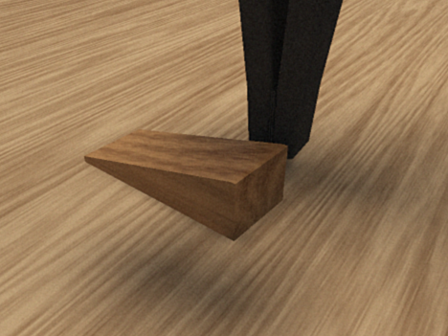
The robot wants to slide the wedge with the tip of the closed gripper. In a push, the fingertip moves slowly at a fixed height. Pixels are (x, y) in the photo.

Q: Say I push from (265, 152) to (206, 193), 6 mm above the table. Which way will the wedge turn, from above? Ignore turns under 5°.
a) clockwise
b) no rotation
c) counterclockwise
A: a
